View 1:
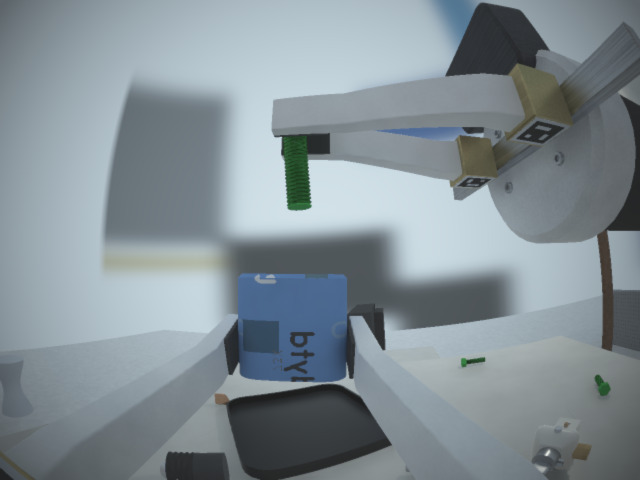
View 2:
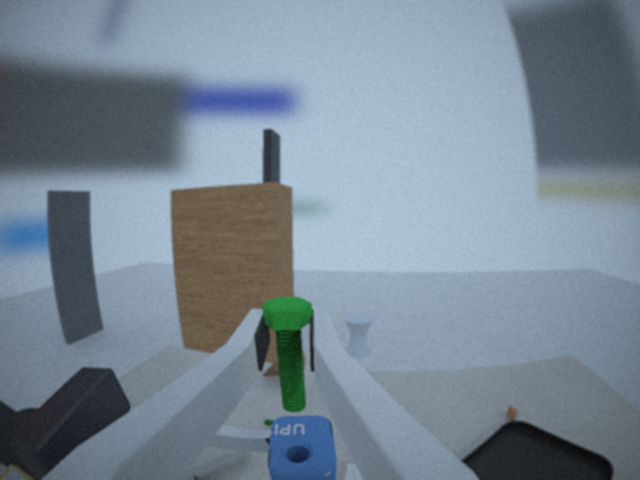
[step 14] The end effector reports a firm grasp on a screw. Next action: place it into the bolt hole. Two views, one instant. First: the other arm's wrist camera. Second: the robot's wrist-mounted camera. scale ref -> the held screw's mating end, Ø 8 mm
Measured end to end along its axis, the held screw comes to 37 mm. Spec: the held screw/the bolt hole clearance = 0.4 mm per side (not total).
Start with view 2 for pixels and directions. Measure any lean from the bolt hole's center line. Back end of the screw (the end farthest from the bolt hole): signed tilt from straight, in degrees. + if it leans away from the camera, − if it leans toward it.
5°
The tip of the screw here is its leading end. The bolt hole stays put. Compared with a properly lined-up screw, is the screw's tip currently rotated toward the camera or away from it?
The tip is rotated 5° toward the camera.
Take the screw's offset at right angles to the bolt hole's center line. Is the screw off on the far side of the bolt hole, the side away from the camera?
Yes
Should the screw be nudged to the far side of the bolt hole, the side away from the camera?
No
